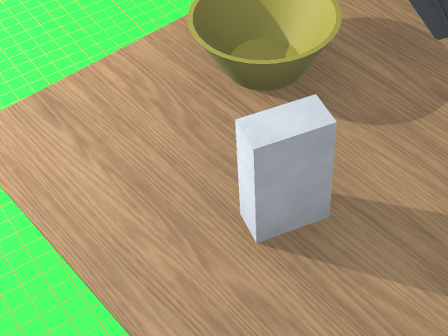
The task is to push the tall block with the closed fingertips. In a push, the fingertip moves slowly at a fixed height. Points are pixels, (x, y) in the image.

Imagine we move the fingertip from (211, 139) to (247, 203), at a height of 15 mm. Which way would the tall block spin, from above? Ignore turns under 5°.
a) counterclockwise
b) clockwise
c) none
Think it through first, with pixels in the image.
In the image, it goes mostly down.
The center of mass is at (285, 171). Projected to the push's height, it's at (284, 198).
The push's line passes left of the center of mass.
Pushing down, left of the center of mass, turns it counterclockwise.
Answer: a
